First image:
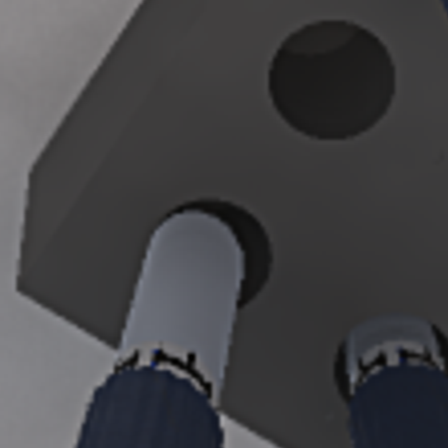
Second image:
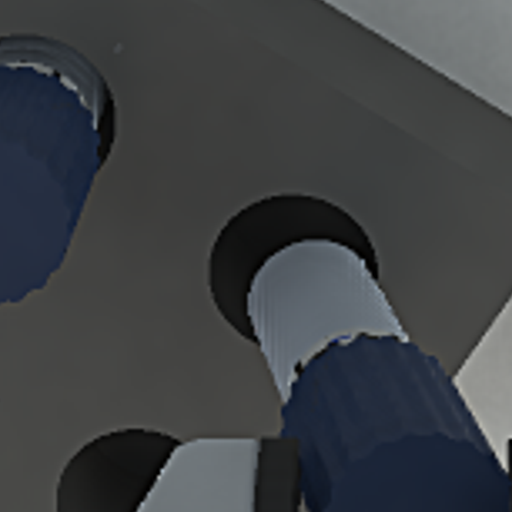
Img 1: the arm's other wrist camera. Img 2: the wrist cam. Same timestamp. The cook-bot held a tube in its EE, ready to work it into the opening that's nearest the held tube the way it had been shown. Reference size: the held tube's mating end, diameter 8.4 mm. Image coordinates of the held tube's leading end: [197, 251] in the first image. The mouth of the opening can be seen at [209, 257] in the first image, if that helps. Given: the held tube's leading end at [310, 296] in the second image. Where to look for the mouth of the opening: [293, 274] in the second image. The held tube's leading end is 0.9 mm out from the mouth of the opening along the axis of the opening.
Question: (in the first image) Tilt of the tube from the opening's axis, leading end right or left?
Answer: right
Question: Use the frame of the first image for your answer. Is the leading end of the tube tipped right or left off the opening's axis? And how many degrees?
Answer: right, 11°
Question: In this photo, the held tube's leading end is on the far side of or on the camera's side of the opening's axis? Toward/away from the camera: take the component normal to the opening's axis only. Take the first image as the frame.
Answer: camera's side
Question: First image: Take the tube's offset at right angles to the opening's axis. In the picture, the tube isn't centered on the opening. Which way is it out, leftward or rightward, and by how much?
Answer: Leftward, 1.0 mm
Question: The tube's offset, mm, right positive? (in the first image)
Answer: -1.0 mm
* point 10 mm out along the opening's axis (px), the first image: [216, 332]
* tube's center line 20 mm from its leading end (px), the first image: [158, 415]
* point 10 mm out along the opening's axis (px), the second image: [286, 331]
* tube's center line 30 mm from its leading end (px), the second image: [398, 480]
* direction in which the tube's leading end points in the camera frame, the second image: [-0.21, -0.32, 0.93]
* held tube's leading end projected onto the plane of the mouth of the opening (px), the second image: [310, 291]
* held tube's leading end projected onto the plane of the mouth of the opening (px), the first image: [197, 244]
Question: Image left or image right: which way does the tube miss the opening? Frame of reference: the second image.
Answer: Image right
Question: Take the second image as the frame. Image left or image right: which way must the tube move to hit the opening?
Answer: Image left
